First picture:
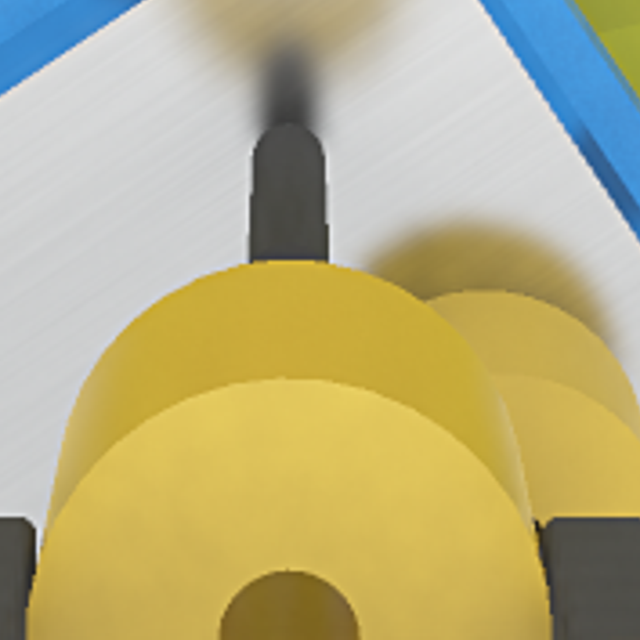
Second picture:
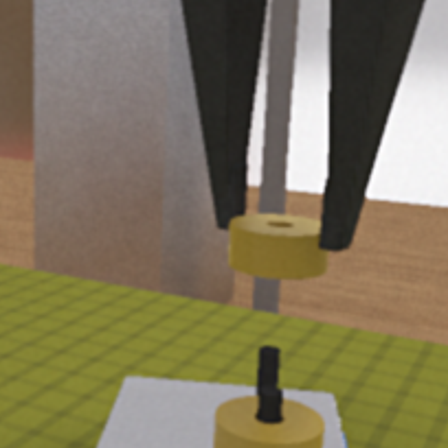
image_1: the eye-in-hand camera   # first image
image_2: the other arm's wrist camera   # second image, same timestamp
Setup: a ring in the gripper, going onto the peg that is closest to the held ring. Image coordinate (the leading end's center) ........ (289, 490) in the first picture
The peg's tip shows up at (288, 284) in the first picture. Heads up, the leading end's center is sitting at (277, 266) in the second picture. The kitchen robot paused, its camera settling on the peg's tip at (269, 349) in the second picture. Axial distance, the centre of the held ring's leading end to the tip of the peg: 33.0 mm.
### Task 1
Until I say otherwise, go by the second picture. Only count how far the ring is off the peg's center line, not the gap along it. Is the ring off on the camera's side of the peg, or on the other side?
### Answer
the other side

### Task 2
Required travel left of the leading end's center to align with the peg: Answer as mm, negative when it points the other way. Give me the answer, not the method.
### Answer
1

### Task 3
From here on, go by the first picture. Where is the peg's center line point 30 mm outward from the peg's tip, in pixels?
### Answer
(288, 483)

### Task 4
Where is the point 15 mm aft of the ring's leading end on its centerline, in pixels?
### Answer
(289, 628)

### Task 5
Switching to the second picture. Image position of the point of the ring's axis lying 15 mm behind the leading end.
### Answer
(279, 227)

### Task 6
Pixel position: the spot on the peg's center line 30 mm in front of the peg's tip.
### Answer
(274, 274)

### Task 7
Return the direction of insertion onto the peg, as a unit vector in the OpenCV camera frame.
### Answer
[-0.03, 0.98, 0.22]

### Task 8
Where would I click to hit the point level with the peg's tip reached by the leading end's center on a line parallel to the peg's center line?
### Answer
(271, 348)

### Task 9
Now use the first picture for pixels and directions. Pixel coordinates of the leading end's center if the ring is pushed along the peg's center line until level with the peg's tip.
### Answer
(289, 270)

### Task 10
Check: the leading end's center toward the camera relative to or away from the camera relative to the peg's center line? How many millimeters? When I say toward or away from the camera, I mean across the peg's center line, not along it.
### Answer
toward, 1 mm

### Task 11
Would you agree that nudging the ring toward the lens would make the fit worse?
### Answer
Yes
